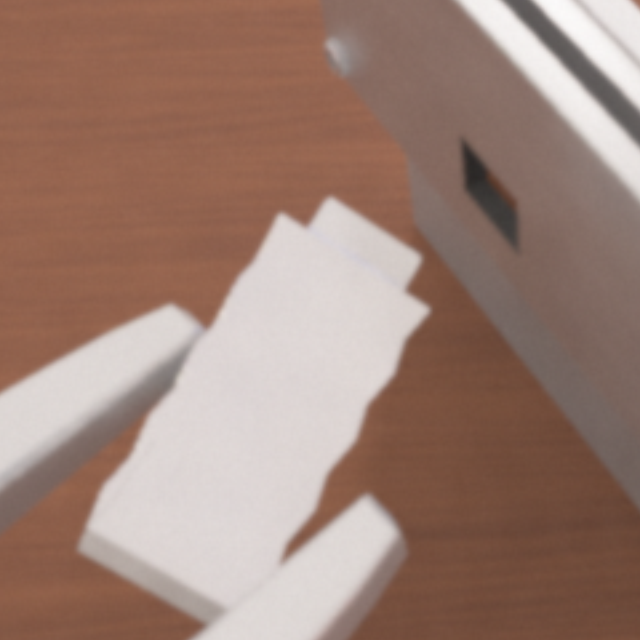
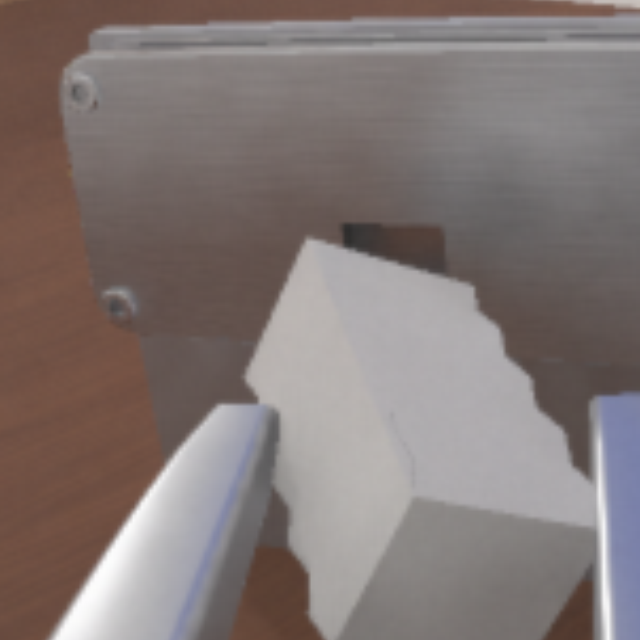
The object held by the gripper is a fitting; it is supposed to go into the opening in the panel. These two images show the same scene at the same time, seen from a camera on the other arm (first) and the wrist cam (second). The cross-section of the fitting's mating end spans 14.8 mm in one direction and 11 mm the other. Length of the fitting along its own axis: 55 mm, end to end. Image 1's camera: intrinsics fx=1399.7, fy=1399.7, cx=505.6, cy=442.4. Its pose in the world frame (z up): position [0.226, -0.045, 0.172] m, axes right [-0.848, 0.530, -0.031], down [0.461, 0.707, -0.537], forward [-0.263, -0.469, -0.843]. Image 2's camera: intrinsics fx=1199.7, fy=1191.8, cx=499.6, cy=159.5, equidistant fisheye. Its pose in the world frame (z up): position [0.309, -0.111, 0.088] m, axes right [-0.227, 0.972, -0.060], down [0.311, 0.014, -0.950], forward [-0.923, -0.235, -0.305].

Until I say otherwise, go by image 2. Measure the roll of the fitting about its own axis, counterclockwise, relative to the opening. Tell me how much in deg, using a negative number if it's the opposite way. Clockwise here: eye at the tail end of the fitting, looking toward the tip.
-30

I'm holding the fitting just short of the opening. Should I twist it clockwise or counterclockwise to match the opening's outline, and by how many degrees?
Counterclockwise, 30 degrees.

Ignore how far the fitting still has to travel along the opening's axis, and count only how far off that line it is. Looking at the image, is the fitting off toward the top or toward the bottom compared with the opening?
It's off toward the top of the image.

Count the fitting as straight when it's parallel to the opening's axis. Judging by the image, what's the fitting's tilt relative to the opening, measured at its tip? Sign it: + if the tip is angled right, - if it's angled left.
-32°

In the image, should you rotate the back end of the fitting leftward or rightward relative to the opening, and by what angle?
Leftward, 32°

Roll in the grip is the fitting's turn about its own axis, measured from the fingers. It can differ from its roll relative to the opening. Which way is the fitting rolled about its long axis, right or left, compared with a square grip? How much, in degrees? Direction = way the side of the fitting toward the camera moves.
Right, 32°

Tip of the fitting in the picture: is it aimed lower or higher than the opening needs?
higher

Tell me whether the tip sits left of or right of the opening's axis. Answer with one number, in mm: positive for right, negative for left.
-0.3
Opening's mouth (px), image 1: (489, 195)
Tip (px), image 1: (366, 240)
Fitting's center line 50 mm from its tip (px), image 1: (176, 550)
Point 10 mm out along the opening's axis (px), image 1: (429, 225)
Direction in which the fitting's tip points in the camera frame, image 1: [0.44, -0.83, 0.35]
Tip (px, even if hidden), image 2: (345, 300)
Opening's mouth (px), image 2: (395, 261)
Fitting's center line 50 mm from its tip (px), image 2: (458, 558)
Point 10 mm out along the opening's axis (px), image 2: (372, 289)
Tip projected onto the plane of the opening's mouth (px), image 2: (392, 242)
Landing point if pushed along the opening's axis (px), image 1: (488, 181)
